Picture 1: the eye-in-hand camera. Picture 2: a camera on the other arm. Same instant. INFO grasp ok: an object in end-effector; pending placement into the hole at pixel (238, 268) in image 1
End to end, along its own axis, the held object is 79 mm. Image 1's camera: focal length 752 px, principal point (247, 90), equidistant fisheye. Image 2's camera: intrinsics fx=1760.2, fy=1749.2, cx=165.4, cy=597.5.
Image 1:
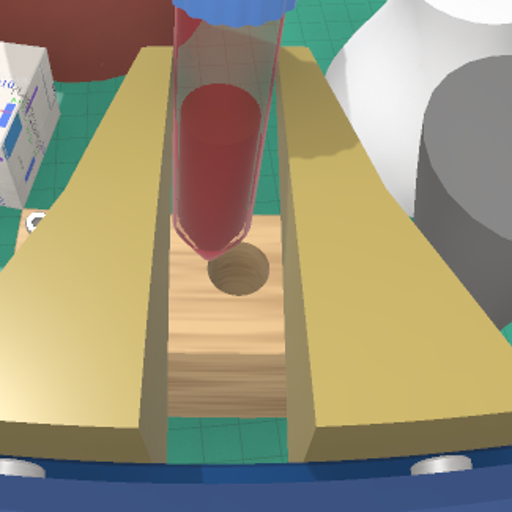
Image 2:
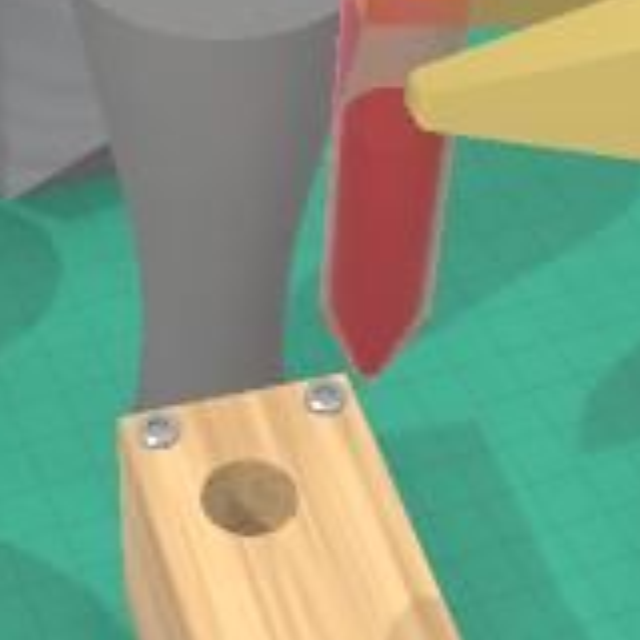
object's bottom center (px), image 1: (209, 252)
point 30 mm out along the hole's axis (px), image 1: (243, 201)
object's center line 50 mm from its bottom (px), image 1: (223, 84)
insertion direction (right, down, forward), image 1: [-0.04, 0.67, 0.74]
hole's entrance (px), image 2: (249, 497)
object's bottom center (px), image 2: (368, 371)
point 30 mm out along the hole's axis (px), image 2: (256, 367)
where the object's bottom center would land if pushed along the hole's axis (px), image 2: (349, 513)
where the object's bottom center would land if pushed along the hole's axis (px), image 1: (209, 319)
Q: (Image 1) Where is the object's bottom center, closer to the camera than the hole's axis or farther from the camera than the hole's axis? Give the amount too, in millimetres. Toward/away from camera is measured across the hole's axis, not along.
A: closer, 14.4 mm
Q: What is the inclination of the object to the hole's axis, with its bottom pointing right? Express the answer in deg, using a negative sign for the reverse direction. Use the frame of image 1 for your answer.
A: -2
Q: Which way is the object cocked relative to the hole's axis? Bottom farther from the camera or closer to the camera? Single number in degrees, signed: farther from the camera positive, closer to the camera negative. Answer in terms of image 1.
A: 0
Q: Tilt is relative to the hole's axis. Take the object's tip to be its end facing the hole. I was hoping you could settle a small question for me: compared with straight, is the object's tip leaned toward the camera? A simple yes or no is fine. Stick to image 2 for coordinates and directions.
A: Yes
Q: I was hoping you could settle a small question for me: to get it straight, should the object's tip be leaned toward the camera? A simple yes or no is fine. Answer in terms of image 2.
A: No
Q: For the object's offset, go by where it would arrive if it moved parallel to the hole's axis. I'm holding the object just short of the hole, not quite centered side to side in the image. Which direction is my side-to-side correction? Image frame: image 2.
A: Leftward.
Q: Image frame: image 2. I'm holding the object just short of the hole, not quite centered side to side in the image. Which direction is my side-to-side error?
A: Rightward.
